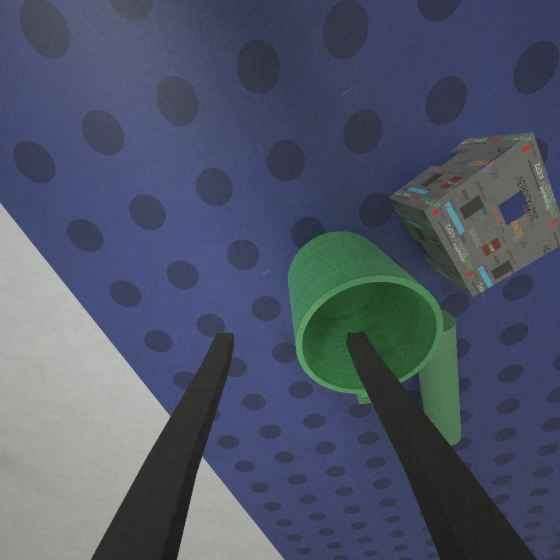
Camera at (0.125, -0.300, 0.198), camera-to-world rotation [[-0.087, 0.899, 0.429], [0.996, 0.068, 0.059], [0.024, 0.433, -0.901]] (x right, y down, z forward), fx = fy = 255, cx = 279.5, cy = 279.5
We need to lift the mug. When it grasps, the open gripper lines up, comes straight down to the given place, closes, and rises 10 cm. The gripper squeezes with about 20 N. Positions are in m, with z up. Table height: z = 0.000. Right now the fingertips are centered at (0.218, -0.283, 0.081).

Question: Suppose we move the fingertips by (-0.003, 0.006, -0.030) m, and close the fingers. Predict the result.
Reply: It's held firmly, and lifts cleanly.
